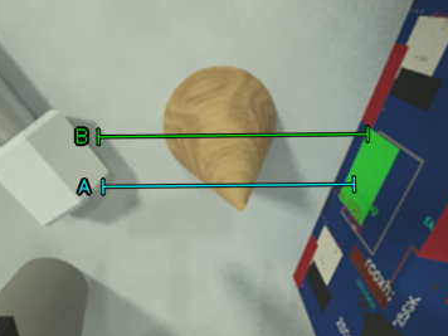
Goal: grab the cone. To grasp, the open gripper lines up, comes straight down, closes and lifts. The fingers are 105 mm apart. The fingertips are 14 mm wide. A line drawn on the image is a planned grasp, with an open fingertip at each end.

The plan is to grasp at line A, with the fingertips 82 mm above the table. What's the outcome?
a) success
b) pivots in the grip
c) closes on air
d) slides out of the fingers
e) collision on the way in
a
